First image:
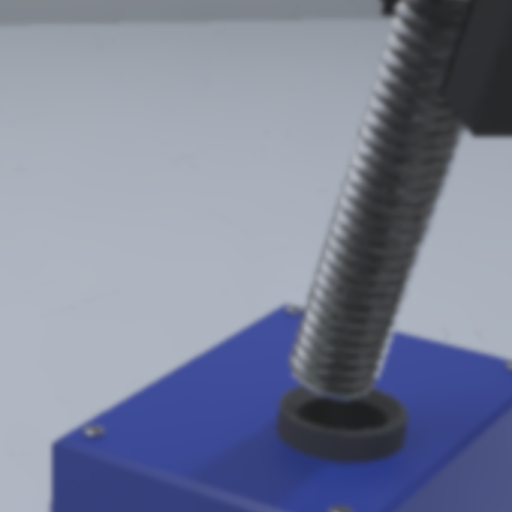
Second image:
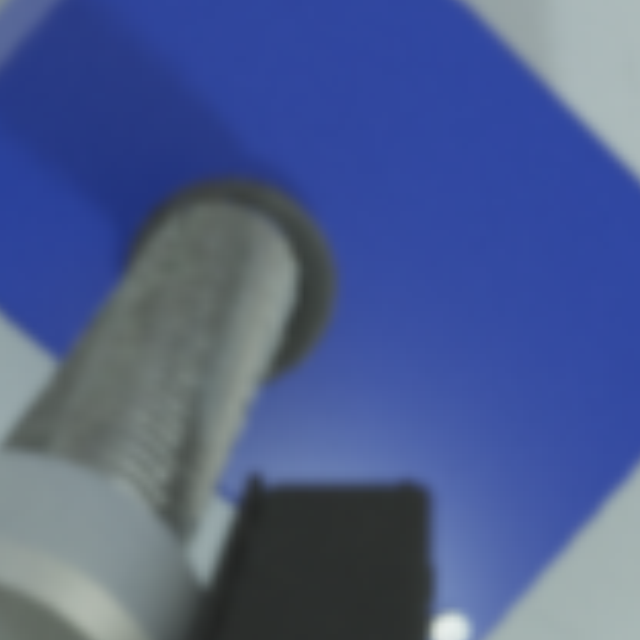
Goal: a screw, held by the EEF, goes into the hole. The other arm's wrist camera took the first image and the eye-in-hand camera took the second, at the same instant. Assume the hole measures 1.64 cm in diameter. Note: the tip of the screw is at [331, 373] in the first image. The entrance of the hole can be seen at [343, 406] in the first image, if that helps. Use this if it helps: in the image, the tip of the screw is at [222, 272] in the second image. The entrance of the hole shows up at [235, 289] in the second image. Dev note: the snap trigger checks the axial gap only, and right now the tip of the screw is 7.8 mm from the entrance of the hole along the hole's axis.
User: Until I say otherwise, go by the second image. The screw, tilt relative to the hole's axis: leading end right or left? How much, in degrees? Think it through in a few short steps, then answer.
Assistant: Leading end at [222, 272]
50 mm back along its center line: [117, 459]
If it were straight, that would be at [302, 409]
The difference has a component of 183.4 px left
At about 13.01 px/mm, that's 183.4 / 13.01 = 14.1 mm
Its tail end leans asin(14.1 / 50) = 16° that way, so its leading end points right
Answer: Right, 16 deg
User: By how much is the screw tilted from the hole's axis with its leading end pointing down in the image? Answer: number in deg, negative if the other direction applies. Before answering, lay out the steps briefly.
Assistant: Leading end at [222, 272]
50 mm back along its center line: [117, 459]
If it were straight, that would be at [302, 409]
The difference has a component of 44.1 px down in the image
At about 12.52 px/mm, that's 44.1 / 12.52 = 3.5 mm
Its tail end leans asin(3.5 / 50) = 4° that way, so its leading end points up in the image
Answer: -4
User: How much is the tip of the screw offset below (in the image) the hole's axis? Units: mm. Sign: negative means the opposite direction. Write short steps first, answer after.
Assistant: Leading end at [222, 272], hole at [235, 289]
Gap along the axis ≈ 7.8 mm
Pushed straight in, it lands at [214, 257]
Its miss has a component of 32.9 px up in the image
Scale that way ≈ 9.06 px/mm
Offset = 32.9 / 9.06 = 3.6 mm
Answer: -3.6
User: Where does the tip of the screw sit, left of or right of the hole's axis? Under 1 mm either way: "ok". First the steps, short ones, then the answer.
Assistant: Leading end at [222, 272], hole at [235, 289]
Gap along the axis ≈ 7.8 mm
Pushed straight in, it lands at [214, 257]
Its miss has a component of 20.2 px left
Scale that way ≈ 9.2 px/mm
Offset = 20.2 / 9.2 = 2.2 mm
Answer: Left
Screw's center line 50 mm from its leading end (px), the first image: [410, 132]
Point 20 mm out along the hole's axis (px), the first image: [354, 304]
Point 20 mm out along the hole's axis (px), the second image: [261, 334]
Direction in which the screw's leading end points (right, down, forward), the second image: [0.04, -0.28, 0.96]
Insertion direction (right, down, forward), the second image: [-0.24, -0.21, 0.95]
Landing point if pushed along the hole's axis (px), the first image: [327, 412]
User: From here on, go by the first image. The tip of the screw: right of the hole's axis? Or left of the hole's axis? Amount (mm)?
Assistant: Left, 2.7 mm
